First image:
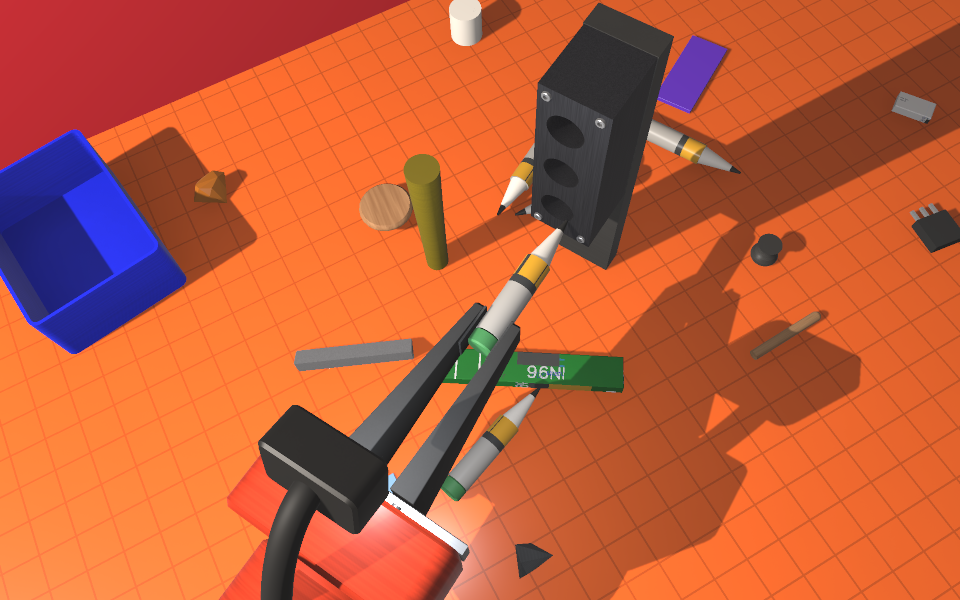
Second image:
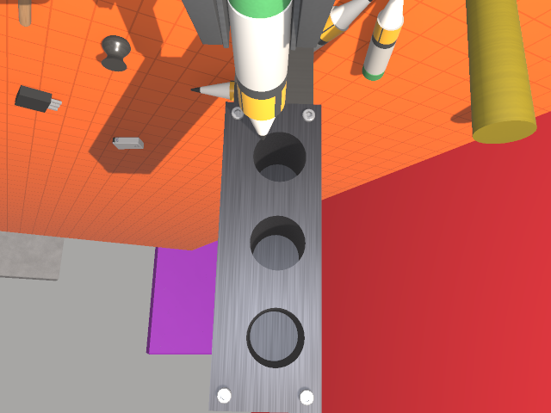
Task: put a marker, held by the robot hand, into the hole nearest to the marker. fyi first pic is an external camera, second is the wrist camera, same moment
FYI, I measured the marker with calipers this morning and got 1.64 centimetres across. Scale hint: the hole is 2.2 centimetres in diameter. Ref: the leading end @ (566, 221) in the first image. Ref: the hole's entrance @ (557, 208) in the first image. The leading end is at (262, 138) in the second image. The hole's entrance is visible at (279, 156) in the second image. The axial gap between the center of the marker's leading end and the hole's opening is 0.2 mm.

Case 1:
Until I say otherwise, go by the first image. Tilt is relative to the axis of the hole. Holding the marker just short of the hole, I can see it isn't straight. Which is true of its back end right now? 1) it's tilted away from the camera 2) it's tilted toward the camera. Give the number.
1
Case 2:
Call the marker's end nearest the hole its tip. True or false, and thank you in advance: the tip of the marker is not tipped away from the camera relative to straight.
True
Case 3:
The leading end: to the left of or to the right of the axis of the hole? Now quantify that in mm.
9 mm right
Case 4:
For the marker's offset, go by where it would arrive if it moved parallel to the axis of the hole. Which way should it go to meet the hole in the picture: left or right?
Left
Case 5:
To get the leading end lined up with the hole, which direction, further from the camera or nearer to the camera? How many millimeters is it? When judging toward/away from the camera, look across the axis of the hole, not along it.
6 mm nearer
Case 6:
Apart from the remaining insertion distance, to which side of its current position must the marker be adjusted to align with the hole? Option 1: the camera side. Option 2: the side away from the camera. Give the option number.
1
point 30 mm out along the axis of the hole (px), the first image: (529, 246)
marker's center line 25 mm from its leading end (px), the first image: (544, 253)
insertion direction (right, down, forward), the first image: [0.55, -0.76, 0.33]
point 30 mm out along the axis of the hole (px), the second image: (281, 126)
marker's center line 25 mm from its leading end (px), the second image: (262, 109)
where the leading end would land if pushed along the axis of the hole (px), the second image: (262, 138)
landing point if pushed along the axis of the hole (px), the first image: (566, 220)
